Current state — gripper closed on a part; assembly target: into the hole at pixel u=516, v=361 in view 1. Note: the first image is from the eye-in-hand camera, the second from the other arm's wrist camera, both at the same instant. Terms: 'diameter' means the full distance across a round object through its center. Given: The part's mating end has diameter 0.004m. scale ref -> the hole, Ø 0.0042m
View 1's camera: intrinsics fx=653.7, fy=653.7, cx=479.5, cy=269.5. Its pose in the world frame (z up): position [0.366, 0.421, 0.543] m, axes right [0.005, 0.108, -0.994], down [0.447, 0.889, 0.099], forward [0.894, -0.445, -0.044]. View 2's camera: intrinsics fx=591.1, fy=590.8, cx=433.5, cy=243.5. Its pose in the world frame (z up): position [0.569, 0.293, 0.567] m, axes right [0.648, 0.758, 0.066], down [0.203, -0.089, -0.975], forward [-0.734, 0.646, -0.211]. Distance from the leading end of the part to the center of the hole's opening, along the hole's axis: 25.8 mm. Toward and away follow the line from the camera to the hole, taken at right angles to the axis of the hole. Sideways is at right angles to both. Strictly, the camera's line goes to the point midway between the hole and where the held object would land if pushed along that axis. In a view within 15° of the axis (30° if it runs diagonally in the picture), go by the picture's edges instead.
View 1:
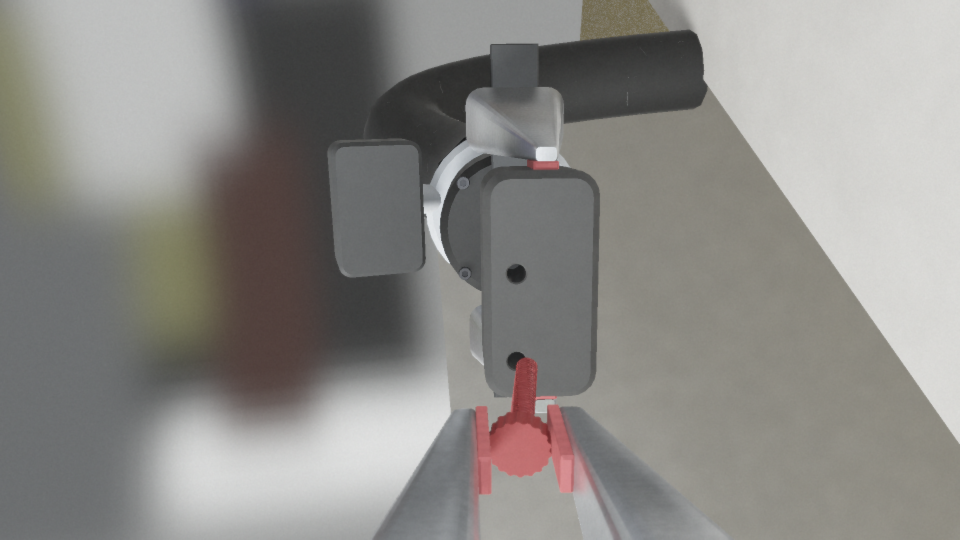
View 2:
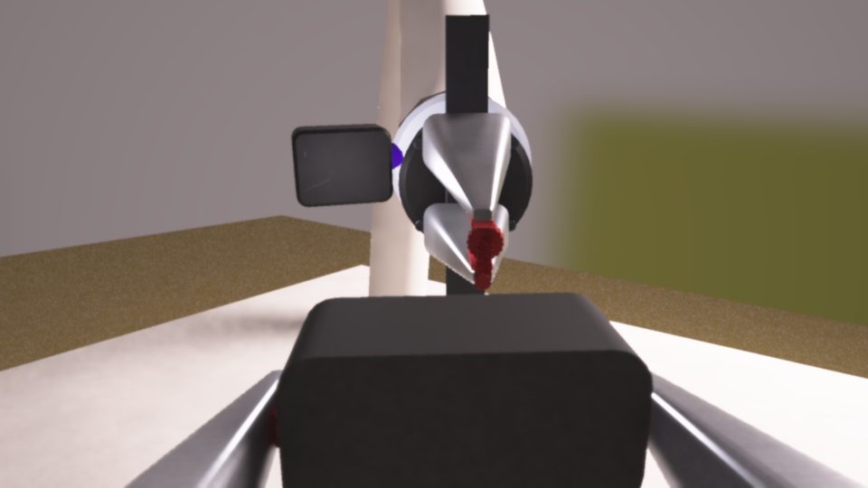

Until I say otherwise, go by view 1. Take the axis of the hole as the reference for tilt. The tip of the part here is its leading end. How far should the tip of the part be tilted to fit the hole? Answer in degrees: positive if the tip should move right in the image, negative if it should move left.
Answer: -10°

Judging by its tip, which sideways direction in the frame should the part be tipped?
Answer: Left

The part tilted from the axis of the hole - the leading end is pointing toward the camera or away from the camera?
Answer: toward

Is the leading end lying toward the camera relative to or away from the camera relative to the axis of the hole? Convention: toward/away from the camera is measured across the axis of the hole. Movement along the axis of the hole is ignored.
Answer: toward

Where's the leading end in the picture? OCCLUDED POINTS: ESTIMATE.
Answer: (527, 366)

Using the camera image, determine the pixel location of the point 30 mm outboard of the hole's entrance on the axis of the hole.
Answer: (529, 416)

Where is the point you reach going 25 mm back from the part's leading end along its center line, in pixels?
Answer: (519, 446)

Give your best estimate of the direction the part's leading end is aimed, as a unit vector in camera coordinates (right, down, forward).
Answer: [0.11, -0.34, 0.93]

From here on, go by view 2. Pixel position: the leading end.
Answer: (482, 282)

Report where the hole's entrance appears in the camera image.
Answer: (544, 327)

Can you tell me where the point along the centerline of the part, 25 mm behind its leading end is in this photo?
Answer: (485, 240)

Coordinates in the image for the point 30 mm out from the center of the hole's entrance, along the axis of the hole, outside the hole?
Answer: (515, 276)

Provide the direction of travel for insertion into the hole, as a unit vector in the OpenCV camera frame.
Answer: [0.04, 0.25, -0.97]

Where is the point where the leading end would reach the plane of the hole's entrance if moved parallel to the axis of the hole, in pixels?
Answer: (500, 328)

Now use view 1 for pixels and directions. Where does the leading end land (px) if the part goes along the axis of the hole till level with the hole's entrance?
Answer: (516, 327)

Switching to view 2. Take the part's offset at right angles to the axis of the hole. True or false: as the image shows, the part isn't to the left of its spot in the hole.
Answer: False

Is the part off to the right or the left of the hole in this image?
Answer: The left
